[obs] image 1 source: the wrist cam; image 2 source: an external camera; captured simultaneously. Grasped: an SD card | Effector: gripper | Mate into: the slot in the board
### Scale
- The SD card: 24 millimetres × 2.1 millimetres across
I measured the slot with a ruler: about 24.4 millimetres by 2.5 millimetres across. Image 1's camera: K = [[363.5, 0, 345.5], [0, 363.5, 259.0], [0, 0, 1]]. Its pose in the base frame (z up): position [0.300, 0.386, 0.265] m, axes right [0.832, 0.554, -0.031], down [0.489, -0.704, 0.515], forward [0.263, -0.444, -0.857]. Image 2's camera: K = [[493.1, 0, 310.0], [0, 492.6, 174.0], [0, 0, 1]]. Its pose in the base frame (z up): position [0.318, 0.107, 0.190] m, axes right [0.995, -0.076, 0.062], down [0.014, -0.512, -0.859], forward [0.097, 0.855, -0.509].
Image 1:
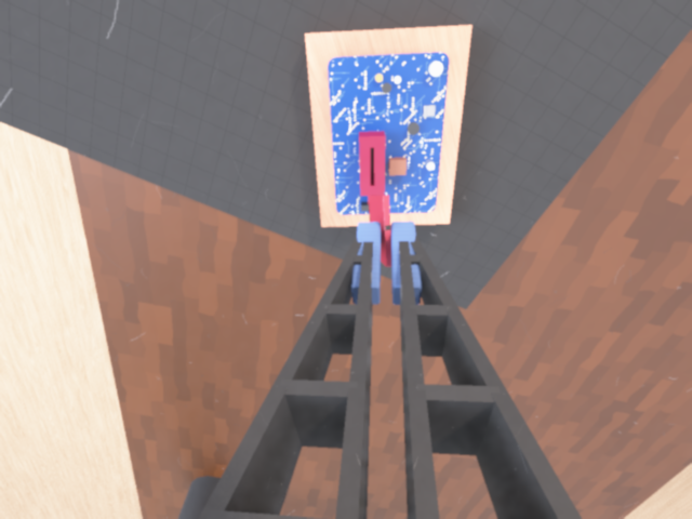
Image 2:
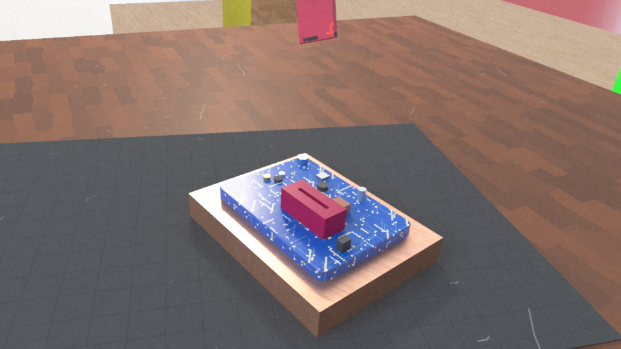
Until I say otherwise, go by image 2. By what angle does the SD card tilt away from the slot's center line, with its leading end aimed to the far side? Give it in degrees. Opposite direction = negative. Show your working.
If it were straight, the SD card would be seen about 75° from end-on
It's seen about 96° from end-on
Its rear end leans 96 - 75 = 21° to the far side, so its leading end points to the near side
=> -21
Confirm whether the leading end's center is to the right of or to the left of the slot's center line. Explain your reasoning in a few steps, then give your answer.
Leading end at x=317, y=40, slot at x=313, y=198
Gap along the axis ≈ 87.6 mm
Pushed straight in, it lands at x=306, y=197
Its miss has a component of 6.4 px left
Scale that way ≈ 1.8 px/mm
Offset = 6.4 / 1.8 = 3.6 mm
=> left
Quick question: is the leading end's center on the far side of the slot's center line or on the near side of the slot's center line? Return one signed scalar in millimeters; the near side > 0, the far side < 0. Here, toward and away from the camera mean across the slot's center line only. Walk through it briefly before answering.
Image 2: leading end at x=317, y=40, slot at x=313, y=198
Image 1: leading end at x=372, y=224, slot at x=372, y=167
Let g be the gap along the axis, d the offset away from image 2's camera, and s the offset to the right in image 2
s ≈ -3.6 mm
In image 2 it looks 73.0 mm out along the axis: 0.84 g + 0.55 d = 73.0
In image 1 it looks 23.1 mm out along the axis: 0.29 g - 0.64 d + 0.71 s = 23.1
Solving: g = 87.3 mm, d = -0.5 mm
=> 0.5
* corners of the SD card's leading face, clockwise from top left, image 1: x=367, y=195, x=372, y=195, x=376, y=252, x=371, y=252
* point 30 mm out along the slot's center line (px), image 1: x=374, y=183
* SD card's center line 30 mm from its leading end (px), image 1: x=386, y=231
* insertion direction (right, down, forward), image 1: [0.03, -0.52, 0.86]
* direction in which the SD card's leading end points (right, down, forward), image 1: [-0.09, -0.17, 0.98]
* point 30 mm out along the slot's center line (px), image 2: x=316, y=150
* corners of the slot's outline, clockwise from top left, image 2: x=297, y=189, x=300, y=187, x=329, y=207, x=326, y=209
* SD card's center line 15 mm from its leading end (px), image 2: x=315, y=7
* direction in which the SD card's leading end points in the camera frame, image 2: [0.07, 0.98, 0.17]
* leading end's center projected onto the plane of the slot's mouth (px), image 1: x=367, y=163
